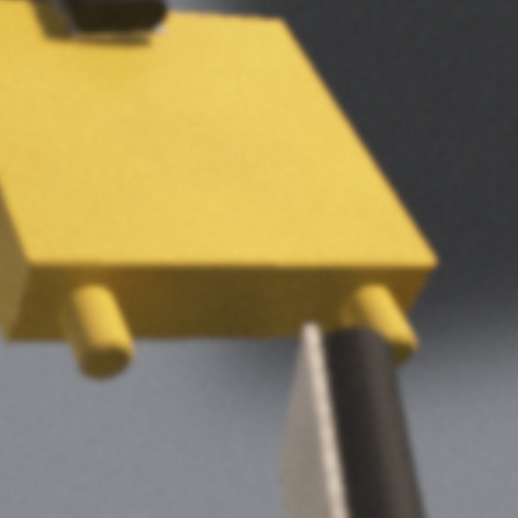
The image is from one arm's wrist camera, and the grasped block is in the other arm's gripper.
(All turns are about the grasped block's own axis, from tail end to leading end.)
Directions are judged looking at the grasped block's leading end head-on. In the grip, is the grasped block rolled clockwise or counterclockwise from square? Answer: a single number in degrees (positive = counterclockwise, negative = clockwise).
-8.1
